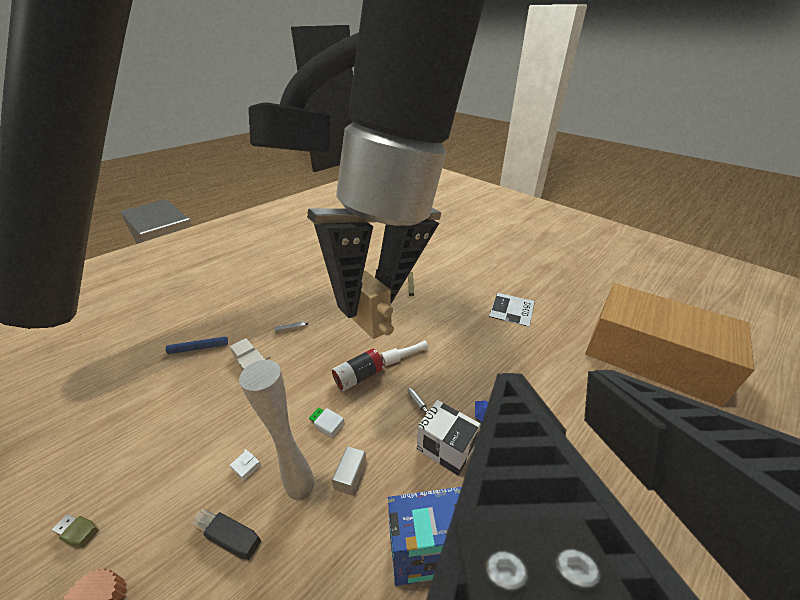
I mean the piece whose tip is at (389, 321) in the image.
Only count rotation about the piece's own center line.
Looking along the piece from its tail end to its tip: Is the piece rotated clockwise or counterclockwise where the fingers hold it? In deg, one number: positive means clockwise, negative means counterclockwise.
+14
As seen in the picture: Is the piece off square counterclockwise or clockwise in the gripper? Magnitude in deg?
14 degrees counterclockwise
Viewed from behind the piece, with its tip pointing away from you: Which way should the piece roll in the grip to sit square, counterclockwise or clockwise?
counterclockwise
